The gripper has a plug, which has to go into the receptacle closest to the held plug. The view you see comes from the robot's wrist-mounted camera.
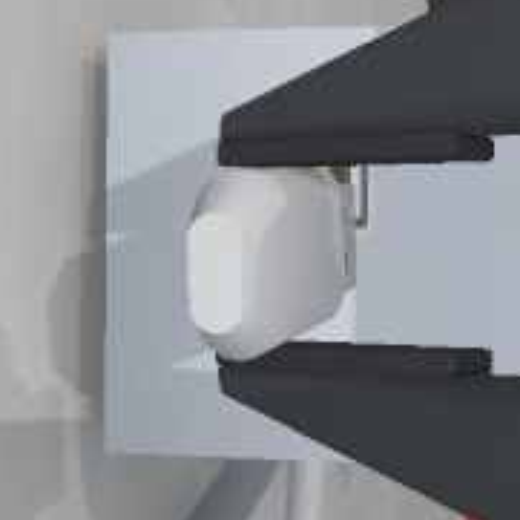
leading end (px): [337, 235]
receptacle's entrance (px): [348, 179]
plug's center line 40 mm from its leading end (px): [224, 270]
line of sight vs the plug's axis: 15.5°
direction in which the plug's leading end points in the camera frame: [0.33, -0.12, 0.94]
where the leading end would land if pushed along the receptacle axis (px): [364, 237]
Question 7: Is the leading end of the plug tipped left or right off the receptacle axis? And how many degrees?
right, 5.7°
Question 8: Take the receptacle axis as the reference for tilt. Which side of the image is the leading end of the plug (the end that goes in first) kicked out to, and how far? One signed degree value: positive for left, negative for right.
-5.7°
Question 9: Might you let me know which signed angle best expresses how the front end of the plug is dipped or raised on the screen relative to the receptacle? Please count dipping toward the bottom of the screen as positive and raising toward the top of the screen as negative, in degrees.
-5.3°
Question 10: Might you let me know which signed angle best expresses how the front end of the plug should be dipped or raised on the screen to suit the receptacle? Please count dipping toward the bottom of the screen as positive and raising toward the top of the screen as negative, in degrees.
+5.3°
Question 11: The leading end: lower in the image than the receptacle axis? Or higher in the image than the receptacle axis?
lower
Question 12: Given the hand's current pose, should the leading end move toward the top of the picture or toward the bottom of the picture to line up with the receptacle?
up
